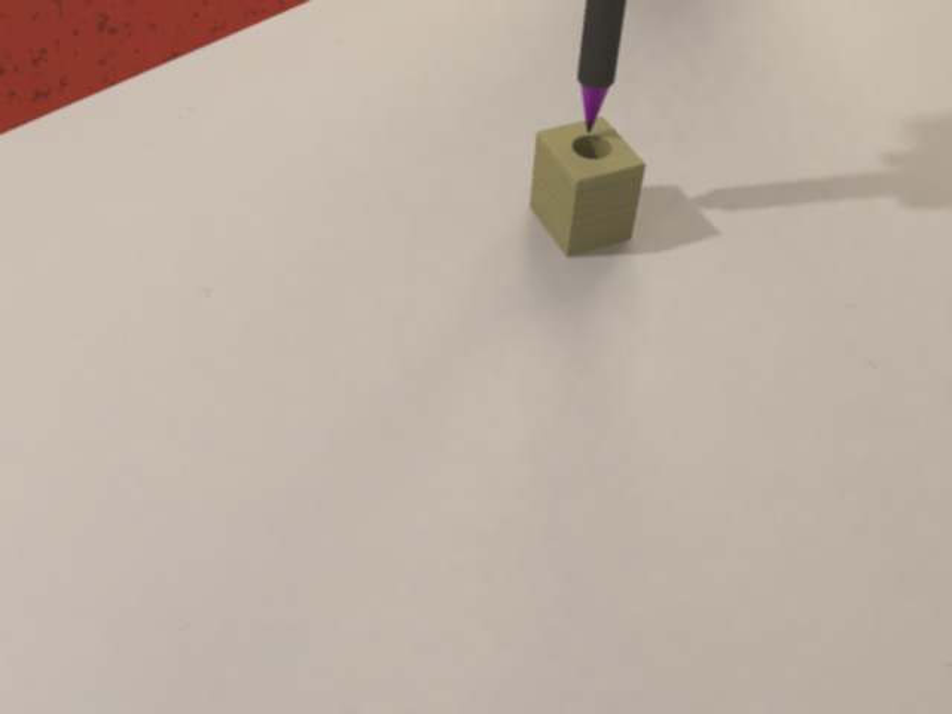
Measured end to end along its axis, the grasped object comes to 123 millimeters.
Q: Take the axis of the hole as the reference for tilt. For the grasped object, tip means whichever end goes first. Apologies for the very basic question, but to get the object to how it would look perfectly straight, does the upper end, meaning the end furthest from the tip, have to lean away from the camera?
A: No
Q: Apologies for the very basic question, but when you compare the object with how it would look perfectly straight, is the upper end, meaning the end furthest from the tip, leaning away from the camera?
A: Yes
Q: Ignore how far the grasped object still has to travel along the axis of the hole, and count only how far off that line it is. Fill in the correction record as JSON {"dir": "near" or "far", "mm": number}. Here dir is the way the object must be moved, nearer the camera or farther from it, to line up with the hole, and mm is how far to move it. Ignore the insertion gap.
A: {"dir": "near", "mm": 7}
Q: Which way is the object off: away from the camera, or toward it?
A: away
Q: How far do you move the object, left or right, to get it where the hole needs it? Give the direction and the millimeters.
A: 2 mm right
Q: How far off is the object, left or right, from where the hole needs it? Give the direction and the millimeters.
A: 2 mm left
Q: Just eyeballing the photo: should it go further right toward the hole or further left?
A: It should go further right.
